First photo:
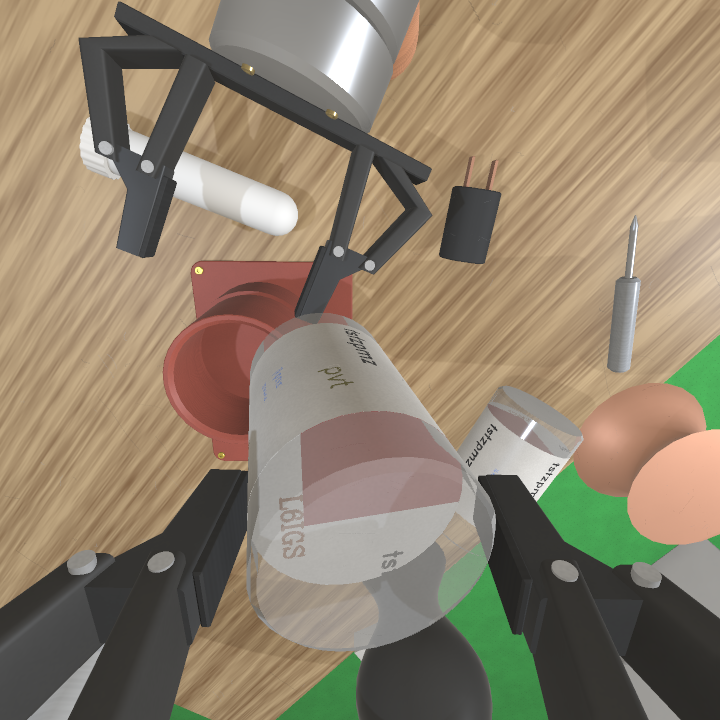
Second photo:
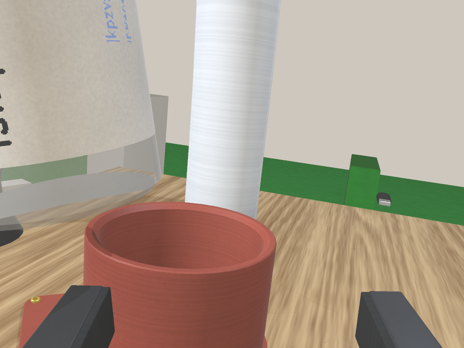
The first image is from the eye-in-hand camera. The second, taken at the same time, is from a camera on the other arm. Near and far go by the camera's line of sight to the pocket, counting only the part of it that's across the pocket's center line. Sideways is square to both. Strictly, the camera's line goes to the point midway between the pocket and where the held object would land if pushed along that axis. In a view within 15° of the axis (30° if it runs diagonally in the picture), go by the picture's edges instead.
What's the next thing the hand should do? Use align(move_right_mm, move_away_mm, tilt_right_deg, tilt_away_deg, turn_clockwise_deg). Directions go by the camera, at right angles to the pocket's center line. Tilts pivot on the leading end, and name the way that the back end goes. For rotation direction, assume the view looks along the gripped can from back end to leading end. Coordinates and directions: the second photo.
align(37.6, 18.0, 12, -1, 0)
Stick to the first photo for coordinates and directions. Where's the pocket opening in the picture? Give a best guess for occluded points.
x=235, y=383
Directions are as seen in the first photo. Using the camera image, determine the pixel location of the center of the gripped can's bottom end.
x=318, y=375
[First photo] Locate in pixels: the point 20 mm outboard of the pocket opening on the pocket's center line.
x=223, y=402
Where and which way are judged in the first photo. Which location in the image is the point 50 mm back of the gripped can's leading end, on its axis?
x=340, y=443
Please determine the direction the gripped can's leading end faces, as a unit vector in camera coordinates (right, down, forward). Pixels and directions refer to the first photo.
[-0.23, -0.40, 0.89]
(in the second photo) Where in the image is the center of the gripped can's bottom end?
x=62, y=195
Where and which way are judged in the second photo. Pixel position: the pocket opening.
x=183, y=229
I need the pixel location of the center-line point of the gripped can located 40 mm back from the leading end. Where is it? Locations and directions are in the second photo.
x=32, y=50
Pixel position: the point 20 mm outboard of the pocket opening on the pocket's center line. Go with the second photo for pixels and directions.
x=187, y=175
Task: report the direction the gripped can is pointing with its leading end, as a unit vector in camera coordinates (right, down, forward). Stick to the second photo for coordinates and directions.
[0.10, 0.97, 0.24]
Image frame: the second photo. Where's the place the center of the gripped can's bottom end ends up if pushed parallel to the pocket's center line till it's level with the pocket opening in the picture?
x=62, y=249
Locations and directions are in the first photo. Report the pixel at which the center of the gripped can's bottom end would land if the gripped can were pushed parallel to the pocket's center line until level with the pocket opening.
x=320, y=361
